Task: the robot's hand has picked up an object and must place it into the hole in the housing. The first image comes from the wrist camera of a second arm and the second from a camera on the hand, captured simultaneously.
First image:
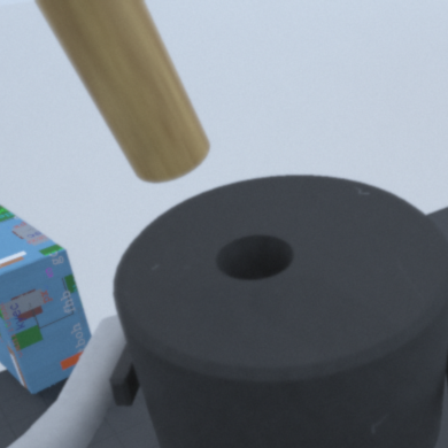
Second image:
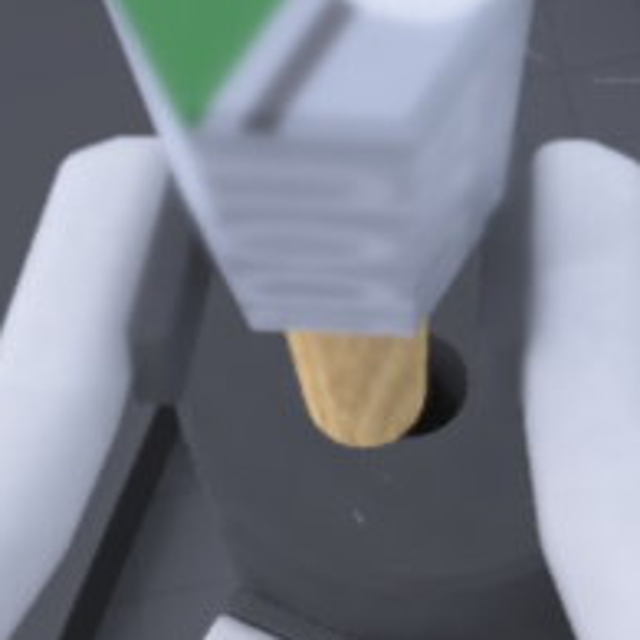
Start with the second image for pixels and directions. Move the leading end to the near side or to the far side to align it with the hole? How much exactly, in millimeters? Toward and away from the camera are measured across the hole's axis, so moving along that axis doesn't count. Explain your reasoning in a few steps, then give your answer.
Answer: The second image: leading end at [365, 387], hole at [409, 383]
The first image: leading end at [171, 156], hole at [255, 256]
Let g be the gap along the axis, d the offset away from the second image's camera, and s the offset to the right in the second image
s ≈ -3.1 mm
In the second image it looks 0.1 mm out along the axis: 0.43 g + 0.9 d + 0.02 s = 0.1
In the first image it looks 10.8 mm out along the axis: 0.82 g + 0.24 d - 0.52 s = 10.8
Solving: g = 13.0 mm, d = -6.0 mm
So: 6.0 mm to the far side

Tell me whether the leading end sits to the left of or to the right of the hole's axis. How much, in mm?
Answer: 3.1 mm left

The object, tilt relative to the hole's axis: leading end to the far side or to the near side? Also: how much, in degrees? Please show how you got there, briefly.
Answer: If it were straight, the object would be seen about 25° from end-on
It's seen about 11° from end-on
Its rear end leans 25 - 11 = 14° to the near side, so its leading end points to the far side
So: 14 degrees to the far side

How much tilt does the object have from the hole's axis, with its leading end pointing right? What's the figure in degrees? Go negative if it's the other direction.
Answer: -1
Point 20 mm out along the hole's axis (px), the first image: [230, 80]
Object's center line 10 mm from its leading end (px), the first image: [124, 65]
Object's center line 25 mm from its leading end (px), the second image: [354, 304]
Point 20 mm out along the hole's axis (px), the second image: [392, 252]
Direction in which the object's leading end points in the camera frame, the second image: [-0.06, 0.25, 0.97]
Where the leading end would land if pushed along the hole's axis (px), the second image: [378, 463]
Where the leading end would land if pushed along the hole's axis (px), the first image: [194, 262]

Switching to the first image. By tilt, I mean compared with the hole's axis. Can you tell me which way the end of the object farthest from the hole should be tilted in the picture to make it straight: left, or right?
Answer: Right
